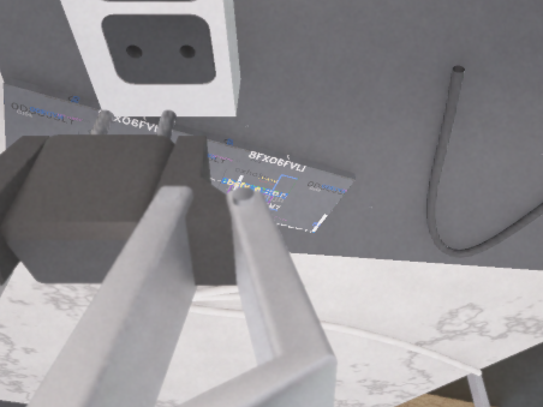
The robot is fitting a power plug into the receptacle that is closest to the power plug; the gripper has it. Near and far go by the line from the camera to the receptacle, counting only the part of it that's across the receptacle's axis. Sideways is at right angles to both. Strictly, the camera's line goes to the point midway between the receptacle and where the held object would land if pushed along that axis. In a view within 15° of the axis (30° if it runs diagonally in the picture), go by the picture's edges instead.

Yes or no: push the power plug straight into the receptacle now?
Yes. It's lined up and straight, so guide it straight in.
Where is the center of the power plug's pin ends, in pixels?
(138, 114)
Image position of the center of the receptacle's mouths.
(160, 51)
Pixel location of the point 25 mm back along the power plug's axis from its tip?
(115, 176)
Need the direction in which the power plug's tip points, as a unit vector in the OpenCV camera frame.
[0.00, -0.69, 0.72]
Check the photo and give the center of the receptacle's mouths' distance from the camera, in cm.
17.3 cm
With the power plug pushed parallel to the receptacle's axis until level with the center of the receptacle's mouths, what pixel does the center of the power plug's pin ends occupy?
(160, 51)
